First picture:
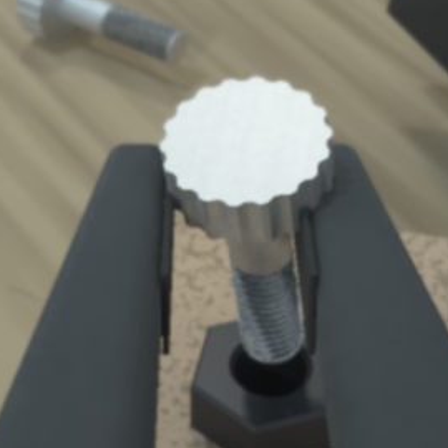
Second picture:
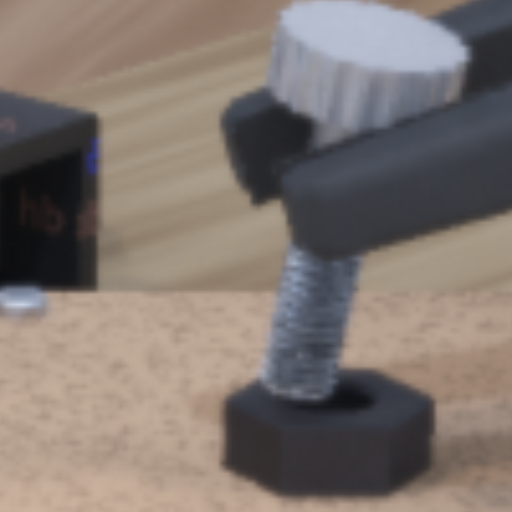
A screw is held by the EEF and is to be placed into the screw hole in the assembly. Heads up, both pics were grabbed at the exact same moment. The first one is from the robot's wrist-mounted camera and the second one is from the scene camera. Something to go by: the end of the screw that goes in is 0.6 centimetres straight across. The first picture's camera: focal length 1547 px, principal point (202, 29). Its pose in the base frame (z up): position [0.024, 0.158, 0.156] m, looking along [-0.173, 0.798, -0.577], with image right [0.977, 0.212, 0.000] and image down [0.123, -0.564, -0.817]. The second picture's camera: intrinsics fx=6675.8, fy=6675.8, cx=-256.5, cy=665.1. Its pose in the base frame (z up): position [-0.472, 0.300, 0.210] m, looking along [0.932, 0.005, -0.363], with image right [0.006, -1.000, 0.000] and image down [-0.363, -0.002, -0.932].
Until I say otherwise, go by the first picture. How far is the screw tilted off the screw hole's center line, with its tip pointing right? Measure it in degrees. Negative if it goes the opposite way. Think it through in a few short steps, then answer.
Tip at (272, 338)
20 mm back along its center line: (254, 205)
If it were straight, that would be at (278, 180)
The difference has a component of 23.1 px left
At about 11.36 px/mm, that's 23.1 / 11.36 = 2.0 mm
Its tail end leans asin(2.0 / 20) = 6° that way, so its tip points right
Answer: +6

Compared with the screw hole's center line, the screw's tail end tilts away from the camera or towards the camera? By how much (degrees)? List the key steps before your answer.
If it were straight, the screw would be seen about 44° from end-on
It's seen about 35° from end-on
Its tail end leans 44 - 35 = 9° towards the camera, so its tip points away from the camera
Answer: towards, 9°

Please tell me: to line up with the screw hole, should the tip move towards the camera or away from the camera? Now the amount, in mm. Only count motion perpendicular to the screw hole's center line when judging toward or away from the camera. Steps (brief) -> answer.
The first picture: tip at (272, 338), screw hole at (270, 365)
The second picture: tip at (295, 385), screw hole at (329, 395)
Let g be the gap along the axis, d the offset away from the first picture's camera, and s the offset to the right in the first picture
s ≈ 0.1 mm
In the first picture it looks 2.5 mm out along the axis: 0.68 g + 0.74 d = 2.5
In the second picture it looks 0.7 mm out along the axis: 0.95 g - 0.08 d + 0.32 s = 0.7
Solving: g = 0.9 mm, d = 2.5 mm
Answer: towards, 2.5 mm
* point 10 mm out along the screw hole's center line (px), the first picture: (273, 289)
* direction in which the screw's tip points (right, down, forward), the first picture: [0.11, 0.72, 0.69]
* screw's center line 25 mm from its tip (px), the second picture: (363, 81)
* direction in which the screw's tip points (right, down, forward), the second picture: [-0.17, 0.89, 0.43]
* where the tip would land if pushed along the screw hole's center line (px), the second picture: (295, 396)
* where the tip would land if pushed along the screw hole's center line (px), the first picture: (272, 345)

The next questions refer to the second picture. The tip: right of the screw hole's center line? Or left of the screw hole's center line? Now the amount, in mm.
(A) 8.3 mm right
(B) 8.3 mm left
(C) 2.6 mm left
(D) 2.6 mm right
C
